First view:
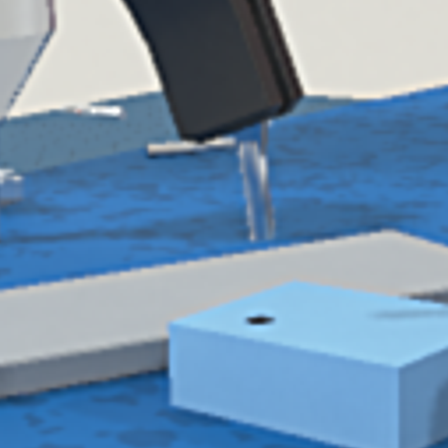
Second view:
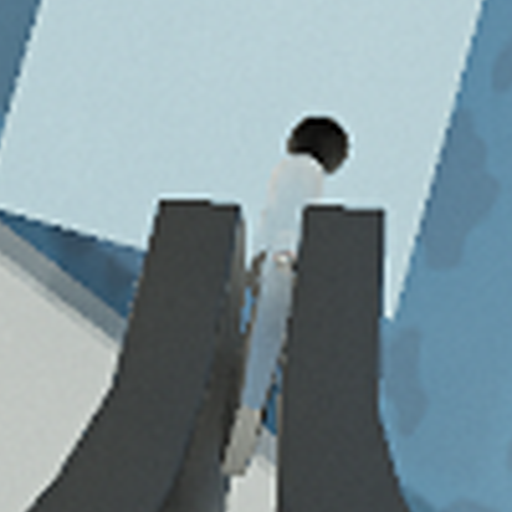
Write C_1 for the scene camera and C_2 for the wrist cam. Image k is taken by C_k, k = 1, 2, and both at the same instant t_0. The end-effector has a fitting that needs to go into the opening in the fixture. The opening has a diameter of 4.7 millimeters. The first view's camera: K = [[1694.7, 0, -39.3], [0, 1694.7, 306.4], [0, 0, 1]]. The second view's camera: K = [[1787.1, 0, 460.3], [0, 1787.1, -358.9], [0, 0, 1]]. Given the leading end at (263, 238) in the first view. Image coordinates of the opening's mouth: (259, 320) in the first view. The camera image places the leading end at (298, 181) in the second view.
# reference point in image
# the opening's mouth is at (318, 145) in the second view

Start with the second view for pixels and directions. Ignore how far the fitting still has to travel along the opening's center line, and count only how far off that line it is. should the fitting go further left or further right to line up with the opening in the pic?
further right

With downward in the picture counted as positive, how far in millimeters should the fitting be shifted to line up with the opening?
+1 mm

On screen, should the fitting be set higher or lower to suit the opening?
lower

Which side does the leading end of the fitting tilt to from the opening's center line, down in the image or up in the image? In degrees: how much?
up, 7 degrees

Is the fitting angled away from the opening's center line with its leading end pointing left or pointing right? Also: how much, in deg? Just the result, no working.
right, 1 degree

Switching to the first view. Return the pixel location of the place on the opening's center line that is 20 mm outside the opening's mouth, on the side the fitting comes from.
(256, 203)

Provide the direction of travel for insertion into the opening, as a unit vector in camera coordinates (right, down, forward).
[0.07, 0.97, 0.25]

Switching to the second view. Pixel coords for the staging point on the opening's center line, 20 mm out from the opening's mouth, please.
(301, 216)

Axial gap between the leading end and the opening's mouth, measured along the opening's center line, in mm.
14 mm

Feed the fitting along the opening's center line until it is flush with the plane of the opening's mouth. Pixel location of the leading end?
(310, 135)

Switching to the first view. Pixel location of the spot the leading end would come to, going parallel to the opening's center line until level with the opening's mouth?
(265, 319)

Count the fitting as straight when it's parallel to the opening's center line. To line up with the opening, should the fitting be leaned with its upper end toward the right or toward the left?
Its upper end should be leaned toward the right.
